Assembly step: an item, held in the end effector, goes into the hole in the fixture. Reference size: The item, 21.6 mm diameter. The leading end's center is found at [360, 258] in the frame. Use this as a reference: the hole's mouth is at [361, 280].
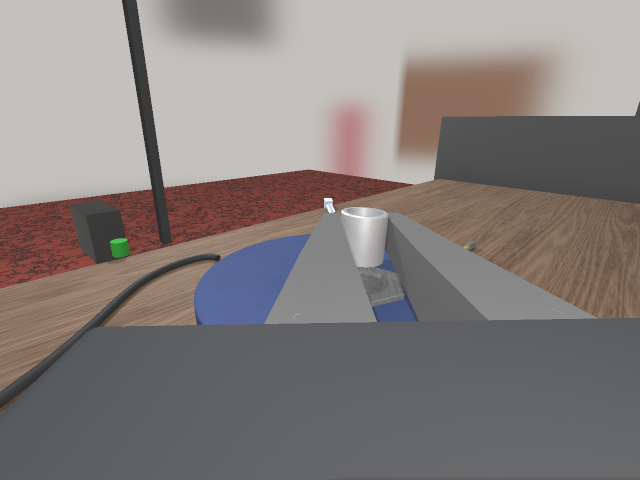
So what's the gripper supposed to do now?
Swing the item's tail end 2° closer to the camera, pivoting on its leading end. Shift the item 1.0 mm right and 8.0 mm closer to the camera. Then push it straight in.

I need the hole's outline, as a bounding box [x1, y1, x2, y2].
[337, 270, 385, 292]

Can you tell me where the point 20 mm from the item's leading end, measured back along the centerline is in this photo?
[364, 218]

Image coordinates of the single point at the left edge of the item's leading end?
[338, 256]

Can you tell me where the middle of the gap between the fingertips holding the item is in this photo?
[359, 226]

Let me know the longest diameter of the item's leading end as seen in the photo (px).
45 px

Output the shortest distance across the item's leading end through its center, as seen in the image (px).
16 px

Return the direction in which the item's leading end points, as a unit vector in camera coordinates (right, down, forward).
[-0.05, 0.95, 0.30]

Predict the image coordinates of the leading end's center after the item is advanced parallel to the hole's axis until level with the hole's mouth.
[359, 273]

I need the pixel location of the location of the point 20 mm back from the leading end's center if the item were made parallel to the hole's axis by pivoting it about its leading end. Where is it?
[362, 218]

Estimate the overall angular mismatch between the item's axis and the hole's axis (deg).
3°
